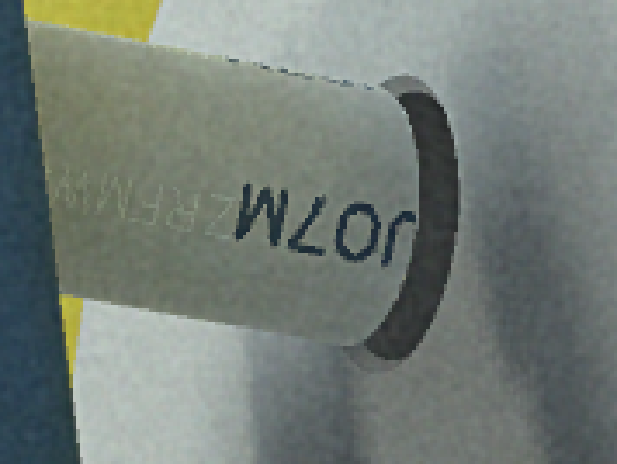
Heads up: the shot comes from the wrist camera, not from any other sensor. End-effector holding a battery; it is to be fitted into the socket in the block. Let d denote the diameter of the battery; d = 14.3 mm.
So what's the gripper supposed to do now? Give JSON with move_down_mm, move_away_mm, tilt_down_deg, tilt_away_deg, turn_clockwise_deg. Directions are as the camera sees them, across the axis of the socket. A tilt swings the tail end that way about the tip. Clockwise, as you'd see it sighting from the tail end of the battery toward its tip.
{"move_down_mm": 0.1, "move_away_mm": -0.1, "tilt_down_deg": 0, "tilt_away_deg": 0, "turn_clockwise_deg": 0}

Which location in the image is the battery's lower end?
(363, 215)

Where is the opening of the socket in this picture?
(384, 220)

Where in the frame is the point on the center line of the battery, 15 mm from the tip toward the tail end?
(101, 166)

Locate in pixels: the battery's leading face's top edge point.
(380, 87)

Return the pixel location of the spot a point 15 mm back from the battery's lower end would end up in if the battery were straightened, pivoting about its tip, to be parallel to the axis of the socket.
(101, 167)

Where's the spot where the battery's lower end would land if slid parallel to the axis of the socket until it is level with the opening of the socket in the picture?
(384, 219)
